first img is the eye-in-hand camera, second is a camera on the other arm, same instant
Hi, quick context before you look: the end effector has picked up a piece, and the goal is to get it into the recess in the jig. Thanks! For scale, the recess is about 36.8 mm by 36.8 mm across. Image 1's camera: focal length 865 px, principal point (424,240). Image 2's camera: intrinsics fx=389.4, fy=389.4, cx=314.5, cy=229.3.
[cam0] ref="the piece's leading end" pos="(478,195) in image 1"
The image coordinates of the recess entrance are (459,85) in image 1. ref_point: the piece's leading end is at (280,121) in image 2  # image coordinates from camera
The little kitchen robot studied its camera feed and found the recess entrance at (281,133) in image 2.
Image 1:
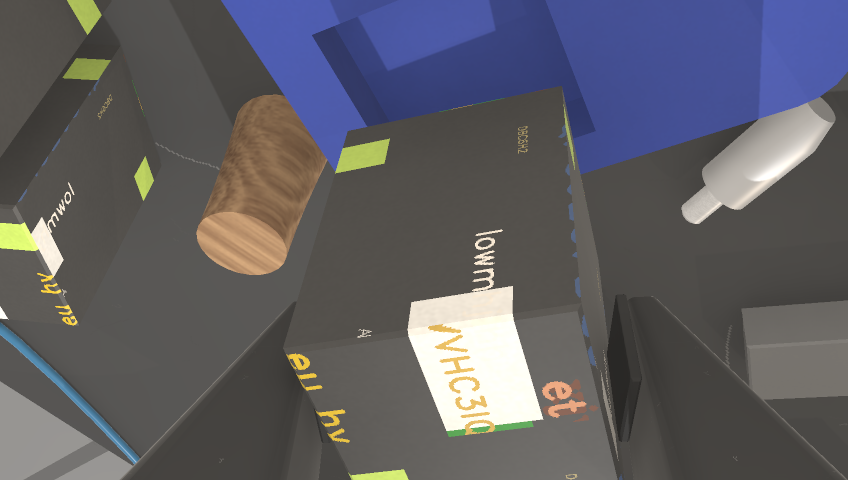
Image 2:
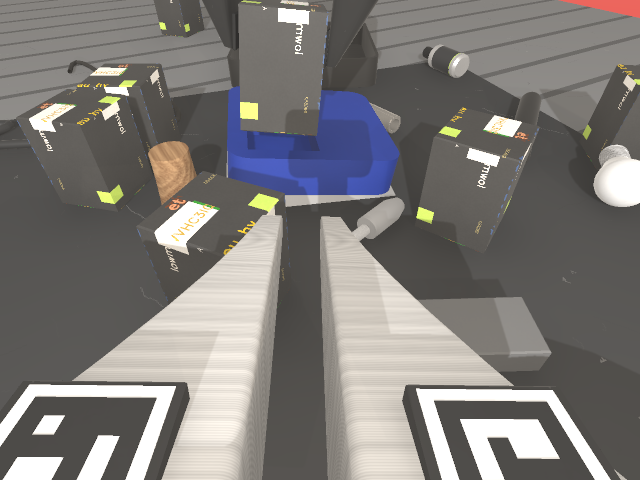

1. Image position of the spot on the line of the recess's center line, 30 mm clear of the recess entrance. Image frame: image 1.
(460,202)
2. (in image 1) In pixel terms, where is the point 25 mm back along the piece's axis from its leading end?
(472,293)
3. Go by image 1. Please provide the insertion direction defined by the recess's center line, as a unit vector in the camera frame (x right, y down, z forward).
[0.03, -0.70, 0.72]
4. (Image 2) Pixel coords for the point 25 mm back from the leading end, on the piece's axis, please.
(282,67)
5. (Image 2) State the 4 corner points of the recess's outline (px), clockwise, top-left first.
(246,116), (309,119), (319,151), (247,149)
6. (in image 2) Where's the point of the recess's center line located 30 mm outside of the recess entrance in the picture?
(284,77)
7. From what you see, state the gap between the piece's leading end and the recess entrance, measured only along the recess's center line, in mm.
13.3
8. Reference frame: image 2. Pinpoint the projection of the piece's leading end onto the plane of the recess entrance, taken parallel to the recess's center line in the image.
(279,145)
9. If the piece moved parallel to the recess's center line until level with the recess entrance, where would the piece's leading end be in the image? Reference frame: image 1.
(476,147)
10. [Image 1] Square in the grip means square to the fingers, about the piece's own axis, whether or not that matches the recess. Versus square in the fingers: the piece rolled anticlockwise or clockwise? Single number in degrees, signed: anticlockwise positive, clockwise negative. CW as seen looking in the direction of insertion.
13
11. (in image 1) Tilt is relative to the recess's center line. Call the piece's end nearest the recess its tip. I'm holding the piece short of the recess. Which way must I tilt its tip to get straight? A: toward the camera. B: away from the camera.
A
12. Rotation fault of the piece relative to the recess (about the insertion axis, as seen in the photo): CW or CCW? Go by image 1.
CW
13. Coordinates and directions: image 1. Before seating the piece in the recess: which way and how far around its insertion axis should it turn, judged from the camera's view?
counterclockwise 8°
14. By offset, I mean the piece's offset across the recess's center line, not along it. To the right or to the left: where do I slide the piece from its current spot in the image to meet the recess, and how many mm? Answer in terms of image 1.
To the left, 2.8 mm
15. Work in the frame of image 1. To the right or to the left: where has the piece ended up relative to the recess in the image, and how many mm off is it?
To the right, 2.8 mm
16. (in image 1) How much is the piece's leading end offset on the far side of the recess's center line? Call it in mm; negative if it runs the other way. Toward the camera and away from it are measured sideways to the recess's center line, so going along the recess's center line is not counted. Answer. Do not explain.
13.4
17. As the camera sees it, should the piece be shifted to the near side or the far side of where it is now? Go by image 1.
the near side
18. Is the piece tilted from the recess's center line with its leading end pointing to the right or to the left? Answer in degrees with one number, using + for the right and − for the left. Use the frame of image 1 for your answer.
3
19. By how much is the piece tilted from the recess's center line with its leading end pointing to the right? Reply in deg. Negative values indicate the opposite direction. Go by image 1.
3
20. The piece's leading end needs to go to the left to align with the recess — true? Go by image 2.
no
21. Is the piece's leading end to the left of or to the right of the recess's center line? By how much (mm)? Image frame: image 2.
0.7 mm left
